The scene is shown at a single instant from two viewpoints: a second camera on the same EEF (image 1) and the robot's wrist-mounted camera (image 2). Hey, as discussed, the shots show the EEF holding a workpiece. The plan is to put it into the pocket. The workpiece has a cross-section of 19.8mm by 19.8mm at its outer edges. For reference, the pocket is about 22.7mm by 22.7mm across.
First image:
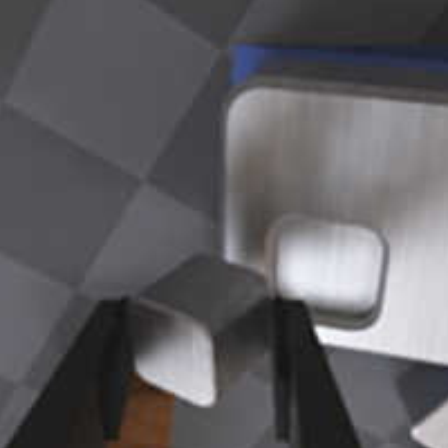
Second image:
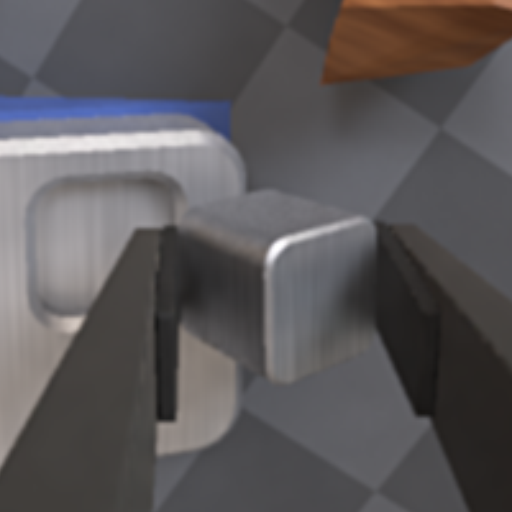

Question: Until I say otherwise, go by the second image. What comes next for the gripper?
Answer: Tilt the workpiece's rear end 20° left and 2° down in the image, pivoting on its leading end. Shift the workpiece 16.2 mm left and 1.9 mm down in the image. Then slide it straight in.
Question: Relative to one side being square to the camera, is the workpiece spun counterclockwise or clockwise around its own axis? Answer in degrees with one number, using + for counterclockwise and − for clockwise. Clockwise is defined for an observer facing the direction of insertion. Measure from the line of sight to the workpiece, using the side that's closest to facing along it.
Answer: 31
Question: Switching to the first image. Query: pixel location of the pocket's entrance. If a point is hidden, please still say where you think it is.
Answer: (324, 275)
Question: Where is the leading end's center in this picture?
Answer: (233, 303)
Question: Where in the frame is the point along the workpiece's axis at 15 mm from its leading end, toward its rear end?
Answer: (187, 339)
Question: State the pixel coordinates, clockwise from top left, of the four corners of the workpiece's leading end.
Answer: (194, 251), (271, 276), (271, 355), (199, 326)
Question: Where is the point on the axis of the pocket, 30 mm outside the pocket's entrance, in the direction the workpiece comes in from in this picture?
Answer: (295, 354)
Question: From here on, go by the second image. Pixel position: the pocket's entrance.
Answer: (109, 252)
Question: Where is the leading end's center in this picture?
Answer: (231, 260)
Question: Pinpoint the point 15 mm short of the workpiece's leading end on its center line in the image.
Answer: (298, 289)
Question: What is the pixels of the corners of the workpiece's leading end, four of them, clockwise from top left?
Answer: (177, 212), (277, 189), (279, 302), (182, 335)
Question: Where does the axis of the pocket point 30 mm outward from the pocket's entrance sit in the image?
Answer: (148, 334)
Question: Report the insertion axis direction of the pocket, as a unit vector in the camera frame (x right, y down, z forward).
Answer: [-0.27, -0.21, 0.94]
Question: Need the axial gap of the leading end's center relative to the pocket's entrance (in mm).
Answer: 13.2
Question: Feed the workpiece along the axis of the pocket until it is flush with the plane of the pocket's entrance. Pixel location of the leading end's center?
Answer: (207, 231)
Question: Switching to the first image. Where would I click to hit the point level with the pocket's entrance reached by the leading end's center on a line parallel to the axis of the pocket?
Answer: (249, 272)
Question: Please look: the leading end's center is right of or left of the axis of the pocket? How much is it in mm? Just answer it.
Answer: 14.8 mm left
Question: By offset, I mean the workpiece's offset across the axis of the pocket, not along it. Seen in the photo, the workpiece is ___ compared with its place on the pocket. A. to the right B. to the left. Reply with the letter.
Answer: B
